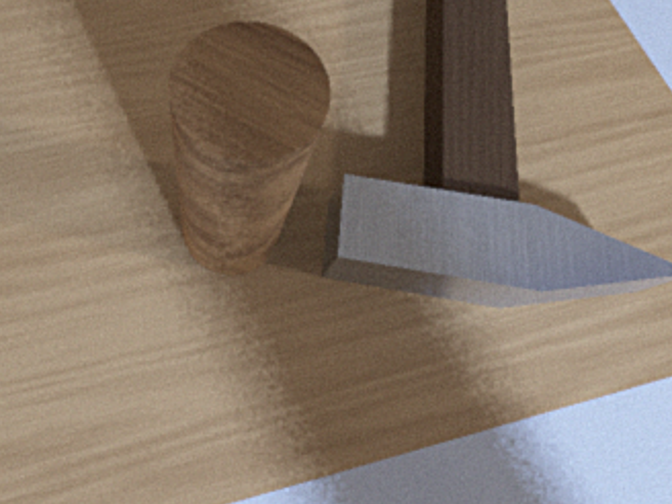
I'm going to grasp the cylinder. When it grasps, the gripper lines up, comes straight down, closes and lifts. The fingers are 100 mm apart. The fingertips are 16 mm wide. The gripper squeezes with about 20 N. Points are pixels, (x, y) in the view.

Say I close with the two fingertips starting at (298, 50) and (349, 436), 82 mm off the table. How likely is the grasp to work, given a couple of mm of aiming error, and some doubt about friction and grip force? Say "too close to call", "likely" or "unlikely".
unlikely
